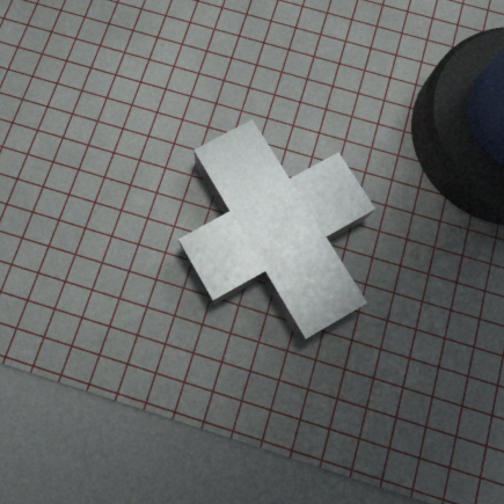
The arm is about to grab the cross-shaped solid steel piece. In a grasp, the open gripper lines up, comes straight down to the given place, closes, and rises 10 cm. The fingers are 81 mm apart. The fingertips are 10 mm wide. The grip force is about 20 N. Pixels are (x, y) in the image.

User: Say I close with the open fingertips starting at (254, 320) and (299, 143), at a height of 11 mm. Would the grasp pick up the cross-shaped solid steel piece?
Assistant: Yes.
